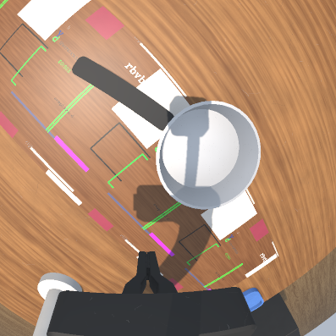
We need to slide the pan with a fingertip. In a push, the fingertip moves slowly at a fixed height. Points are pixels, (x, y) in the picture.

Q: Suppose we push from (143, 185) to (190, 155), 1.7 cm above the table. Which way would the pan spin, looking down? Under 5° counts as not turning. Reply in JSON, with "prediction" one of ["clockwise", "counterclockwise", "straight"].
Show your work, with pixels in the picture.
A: In the picture, it goes mostly right.
The center of mass is at (199, 148).
The push's line passes through the center of mass.
Pushing right, through the center of mass, slides it with almost no turn.
Answer: {"prediction": "straight"}
